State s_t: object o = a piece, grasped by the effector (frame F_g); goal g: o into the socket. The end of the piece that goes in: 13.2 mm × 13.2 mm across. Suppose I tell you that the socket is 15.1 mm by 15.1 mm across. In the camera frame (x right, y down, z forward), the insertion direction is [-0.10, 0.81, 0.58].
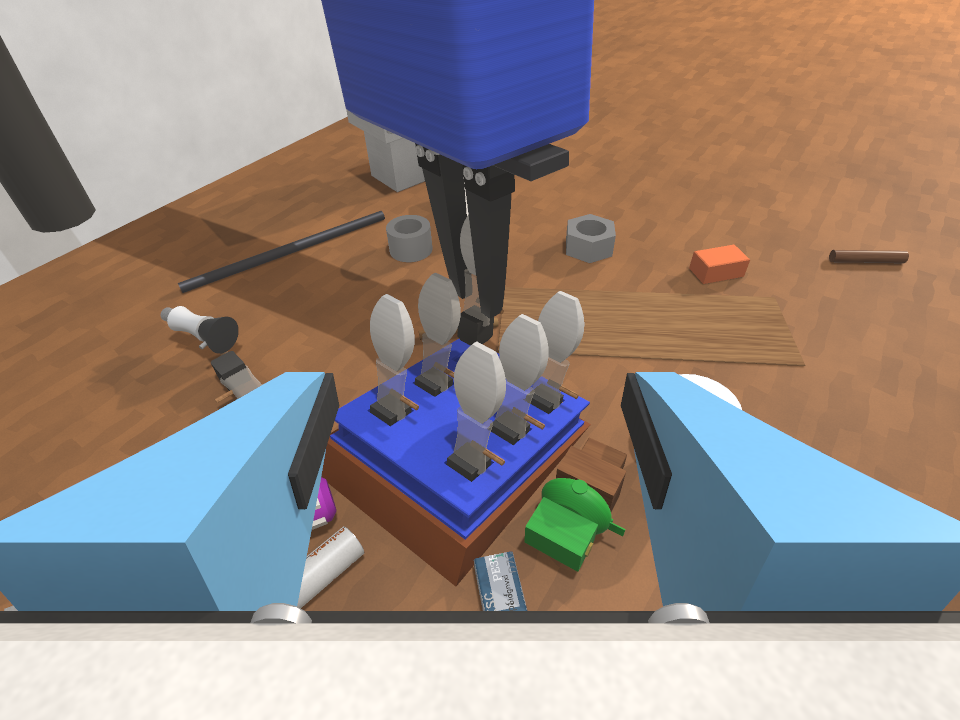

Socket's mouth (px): [471, 359]
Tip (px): [474, 340]
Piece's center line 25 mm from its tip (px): [477, 299]
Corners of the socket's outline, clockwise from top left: [450, 359], [469, 348], [490, 359], [473, 371]
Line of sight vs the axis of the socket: 55°
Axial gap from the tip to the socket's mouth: 8.2 mm
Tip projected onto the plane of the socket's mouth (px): [473, 353]
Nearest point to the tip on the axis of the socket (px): [472, 346]
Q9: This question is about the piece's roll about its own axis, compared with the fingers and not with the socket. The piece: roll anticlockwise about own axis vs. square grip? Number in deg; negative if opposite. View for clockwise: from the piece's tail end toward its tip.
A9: 14
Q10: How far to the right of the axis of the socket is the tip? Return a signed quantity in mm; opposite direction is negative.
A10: 0.8
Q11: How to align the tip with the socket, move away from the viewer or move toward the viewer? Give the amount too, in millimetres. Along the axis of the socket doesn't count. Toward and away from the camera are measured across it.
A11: Toward, 5.9 mm
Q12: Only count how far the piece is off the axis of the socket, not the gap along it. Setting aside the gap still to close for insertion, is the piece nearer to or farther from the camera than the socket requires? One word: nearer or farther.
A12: farther
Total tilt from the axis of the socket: 3°
